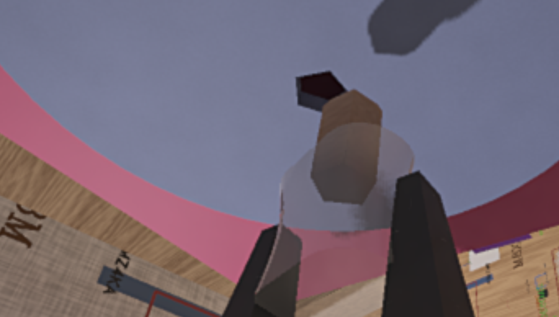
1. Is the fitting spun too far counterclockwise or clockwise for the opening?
Counterclockwise

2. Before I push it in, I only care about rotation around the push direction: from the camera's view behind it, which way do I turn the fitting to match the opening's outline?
Clockwise

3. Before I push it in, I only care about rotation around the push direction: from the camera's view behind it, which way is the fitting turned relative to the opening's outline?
Counterclockwise

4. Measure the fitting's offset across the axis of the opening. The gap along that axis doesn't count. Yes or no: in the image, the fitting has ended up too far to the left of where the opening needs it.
No

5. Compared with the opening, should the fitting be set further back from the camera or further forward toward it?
Further back
